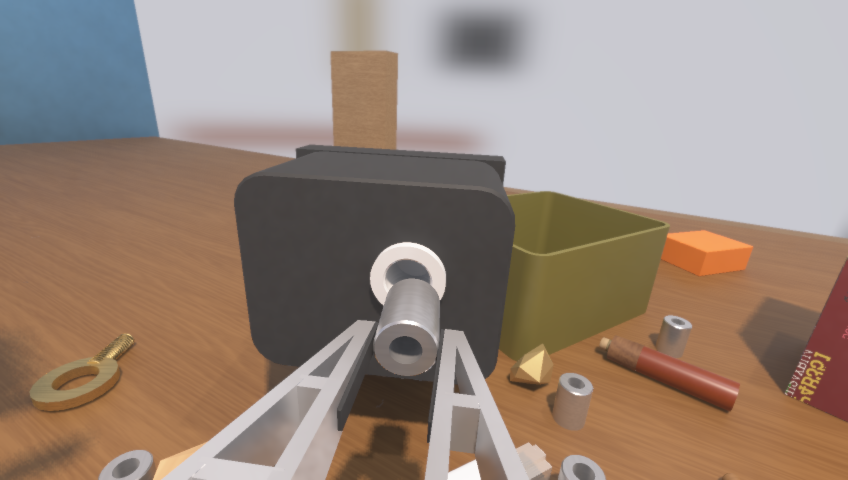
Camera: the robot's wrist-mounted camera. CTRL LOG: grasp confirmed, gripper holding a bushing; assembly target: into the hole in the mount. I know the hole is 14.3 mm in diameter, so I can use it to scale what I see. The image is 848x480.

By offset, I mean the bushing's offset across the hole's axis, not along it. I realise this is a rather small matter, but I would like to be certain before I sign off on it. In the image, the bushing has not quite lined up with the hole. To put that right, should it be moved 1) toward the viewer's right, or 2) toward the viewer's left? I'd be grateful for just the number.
2
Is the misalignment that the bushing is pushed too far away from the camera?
No
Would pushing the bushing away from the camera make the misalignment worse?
No
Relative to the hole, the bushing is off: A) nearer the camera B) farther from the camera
A
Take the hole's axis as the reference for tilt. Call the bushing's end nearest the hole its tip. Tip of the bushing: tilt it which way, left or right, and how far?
3° to the right
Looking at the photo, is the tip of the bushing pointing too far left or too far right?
It's pointing too far left.
